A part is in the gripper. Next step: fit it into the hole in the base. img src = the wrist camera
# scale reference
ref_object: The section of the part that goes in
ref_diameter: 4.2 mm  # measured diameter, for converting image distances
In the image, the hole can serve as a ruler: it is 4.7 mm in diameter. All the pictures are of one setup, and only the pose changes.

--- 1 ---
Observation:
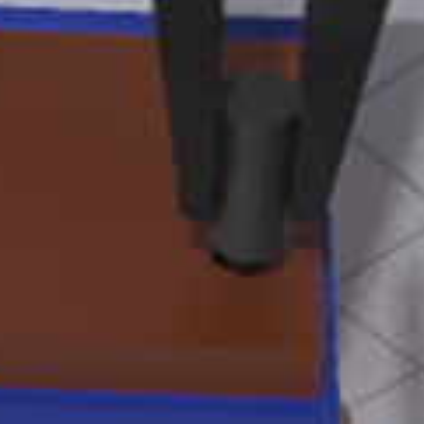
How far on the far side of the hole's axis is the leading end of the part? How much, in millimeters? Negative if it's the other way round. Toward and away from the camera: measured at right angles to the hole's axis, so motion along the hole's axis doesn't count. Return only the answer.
-1.9
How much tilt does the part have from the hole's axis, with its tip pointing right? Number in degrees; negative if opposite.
0.0
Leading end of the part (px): [246, 265]

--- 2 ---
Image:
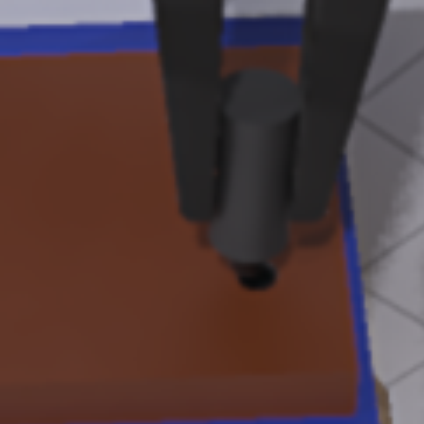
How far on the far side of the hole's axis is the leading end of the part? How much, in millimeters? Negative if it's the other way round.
+0.4
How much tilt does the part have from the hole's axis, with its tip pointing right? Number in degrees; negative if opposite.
-3.7
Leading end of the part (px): [246, 265]

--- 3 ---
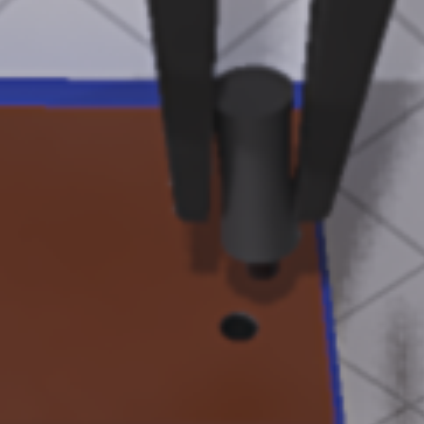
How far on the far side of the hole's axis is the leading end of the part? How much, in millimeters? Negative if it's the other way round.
-0.4
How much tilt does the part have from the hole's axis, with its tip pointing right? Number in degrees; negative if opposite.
+6.1
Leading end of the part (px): [262, 269]

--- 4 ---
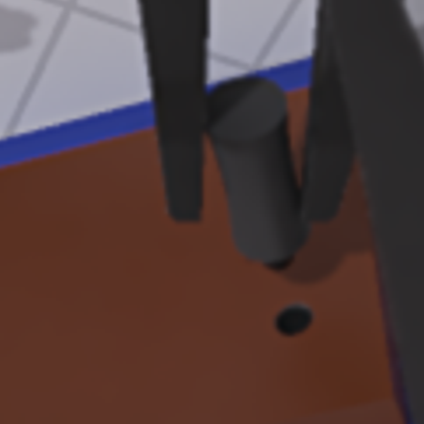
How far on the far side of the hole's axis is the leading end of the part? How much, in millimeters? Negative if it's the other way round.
+2.7
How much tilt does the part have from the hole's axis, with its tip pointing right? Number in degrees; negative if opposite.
-6.8
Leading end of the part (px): [277, 258]

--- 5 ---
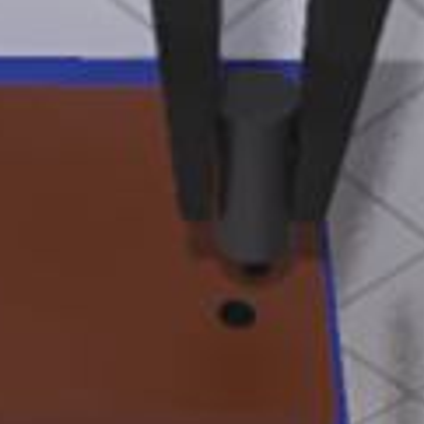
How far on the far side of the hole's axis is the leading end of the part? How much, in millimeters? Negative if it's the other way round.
+3.0
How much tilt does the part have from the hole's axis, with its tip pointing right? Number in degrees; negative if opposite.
+2.8
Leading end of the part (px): [254, 265]

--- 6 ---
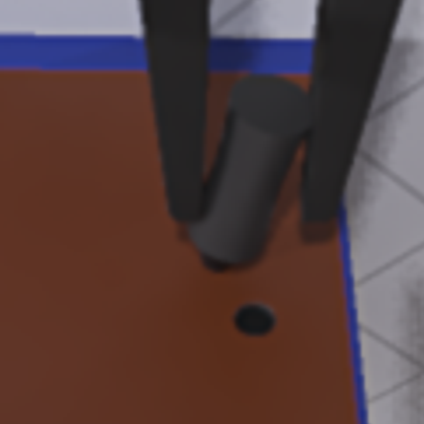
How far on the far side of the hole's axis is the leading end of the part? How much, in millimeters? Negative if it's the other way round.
+8.3
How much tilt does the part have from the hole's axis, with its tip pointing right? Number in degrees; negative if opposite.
-11.2
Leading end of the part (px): [216, 260]

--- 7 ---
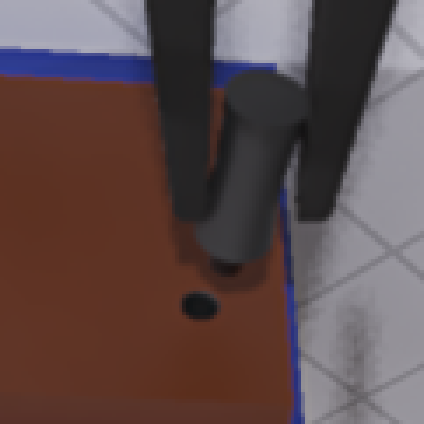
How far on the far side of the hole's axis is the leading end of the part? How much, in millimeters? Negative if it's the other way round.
+0.3
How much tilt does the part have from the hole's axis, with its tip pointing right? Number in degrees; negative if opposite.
-4.4
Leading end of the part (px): [225, 264]

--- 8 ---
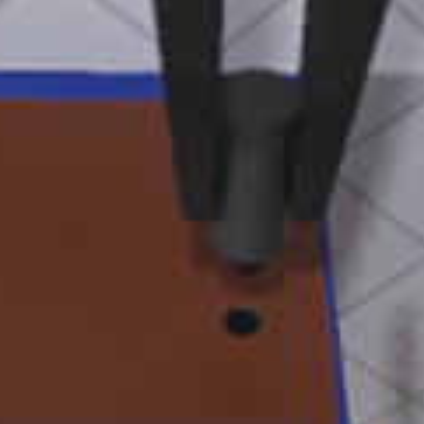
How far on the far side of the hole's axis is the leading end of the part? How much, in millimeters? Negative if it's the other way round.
0.0
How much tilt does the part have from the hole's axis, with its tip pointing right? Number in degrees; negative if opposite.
0.0
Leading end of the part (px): [246, 265]
